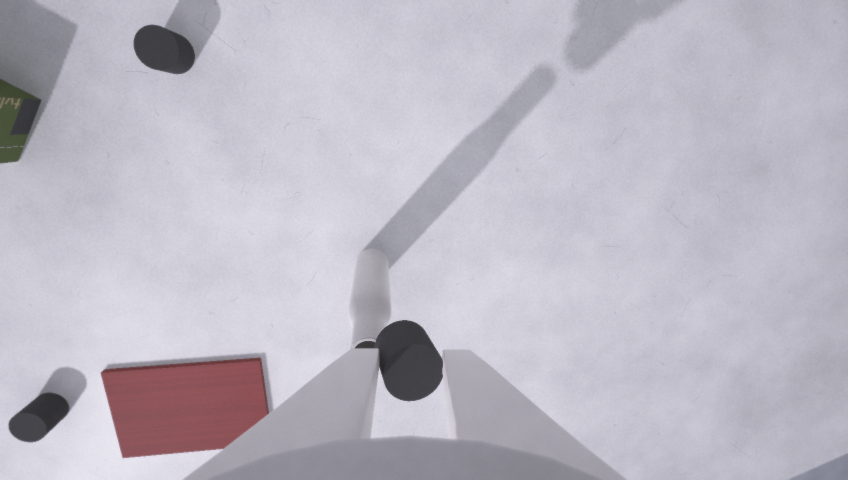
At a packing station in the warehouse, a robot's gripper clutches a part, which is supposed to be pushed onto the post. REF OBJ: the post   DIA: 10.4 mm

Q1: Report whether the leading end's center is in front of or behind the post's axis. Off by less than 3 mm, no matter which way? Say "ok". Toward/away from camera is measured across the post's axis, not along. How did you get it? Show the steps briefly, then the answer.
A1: Leading end at (401, 345), post at (368, 354)
Gap along the axis ≈ 4.3 mm
Pushed straight on, it lands at (400, 337)
Its miss has a component of 15.4 px toward the viewer
Scale that way ≈ 3.26 px/mm
Offset = 15.4 / 3.26 = 4.7 mm
Final answer: in front

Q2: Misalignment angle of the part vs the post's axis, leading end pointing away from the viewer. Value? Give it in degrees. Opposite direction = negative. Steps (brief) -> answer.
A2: Leading end at (401, 345)
10 mm back along its center line: (410, 363)
If it were straight, that would be at (403, 366)
The difference has a component of 1.4 px toward the viewer
At about 3.64 px/mm, that's 1.4 / 3.64 = 0.4 mm
Its rear end leans asin(0.4 / 10) = 2° that way, so its leading end points away from the viewer
Final answer: 2

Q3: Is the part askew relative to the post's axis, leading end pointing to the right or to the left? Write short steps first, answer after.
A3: Leading end at (401, 345)
10 mm back along its center line: (410, 363)
If it were straight, that would be at (403, 366)
The difference has a component of 6.3 px to the right
At about 4.1 px/mm, that's 6.3 / 4.1 = 1.5 mm
Its rear end leans asin(1.5 / 10) = 9° that way, so its leading end points to the left
Final answer: left

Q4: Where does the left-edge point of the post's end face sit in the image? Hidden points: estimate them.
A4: (349, 355)

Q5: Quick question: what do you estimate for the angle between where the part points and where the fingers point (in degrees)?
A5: 14°

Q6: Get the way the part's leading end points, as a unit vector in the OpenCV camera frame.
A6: [-0.25, -0.22, 0.94]
